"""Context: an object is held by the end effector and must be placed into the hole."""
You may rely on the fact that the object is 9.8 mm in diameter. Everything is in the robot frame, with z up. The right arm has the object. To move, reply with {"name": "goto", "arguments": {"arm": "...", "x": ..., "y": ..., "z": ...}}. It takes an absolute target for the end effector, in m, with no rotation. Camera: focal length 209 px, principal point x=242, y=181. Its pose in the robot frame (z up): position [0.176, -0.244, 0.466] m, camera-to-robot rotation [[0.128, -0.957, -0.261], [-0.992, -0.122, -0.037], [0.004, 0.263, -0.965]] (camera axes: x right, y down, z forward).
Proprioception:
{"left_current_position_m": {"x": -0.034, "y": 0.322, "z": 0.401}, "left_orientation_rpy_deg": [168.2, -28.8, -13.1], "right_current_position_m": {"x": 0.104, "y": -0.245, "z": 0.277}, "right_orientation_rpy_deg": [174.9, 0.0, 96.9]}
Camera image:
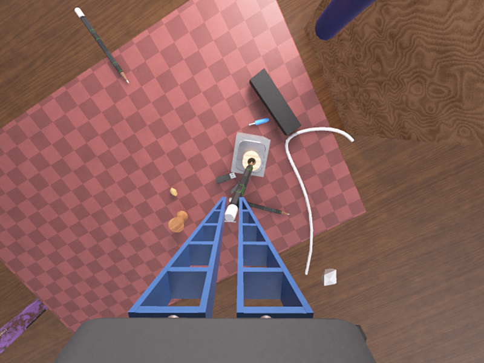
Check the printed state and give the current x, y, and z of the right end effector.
{"x": 0.104, "y": -0.245, "z": 0.277}
